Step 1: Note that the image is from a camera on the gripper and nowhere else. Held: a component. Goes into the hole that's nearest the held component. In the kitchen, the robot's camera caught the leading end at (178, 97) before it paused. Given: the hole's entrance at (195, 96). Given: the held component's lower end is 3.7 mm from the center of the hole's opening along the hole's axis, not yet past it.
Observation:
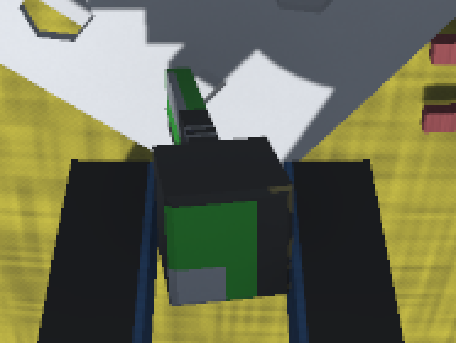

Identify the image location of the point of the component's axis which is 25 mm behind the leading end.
(194, 143)
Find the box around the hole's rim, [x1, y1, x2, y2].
[164, 68, 227, 122]
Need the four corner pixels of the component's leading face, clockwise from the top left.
(165, 68), (189, 66), (191, 124), (167, 126)
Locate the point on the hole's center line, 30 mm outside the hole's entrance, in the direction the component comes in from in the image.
(190, 197)
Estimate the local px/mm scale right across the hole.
4.8
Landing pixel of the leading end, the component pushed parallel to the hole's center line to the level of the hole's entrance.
(179, 85)
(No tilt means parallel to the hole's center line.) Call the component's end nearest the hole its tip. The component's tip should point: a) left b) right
b
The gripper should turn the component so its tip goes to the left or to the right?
So the tip goes to the right.
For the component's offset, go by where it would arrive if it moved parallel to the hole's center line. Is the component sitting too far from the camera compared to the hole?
No
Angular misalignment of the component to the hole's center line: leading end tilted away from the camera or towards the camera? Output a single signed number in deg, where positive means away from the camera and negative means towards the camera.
20
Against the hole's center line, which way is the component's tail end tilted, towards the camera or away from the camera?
towards
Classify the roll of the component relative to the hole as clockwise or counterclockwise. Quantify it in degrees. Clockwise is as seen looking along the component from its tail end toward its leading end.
37° counterclockwise
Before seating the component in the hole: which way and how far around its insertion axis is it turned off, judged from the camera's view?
counterclockwise 37°
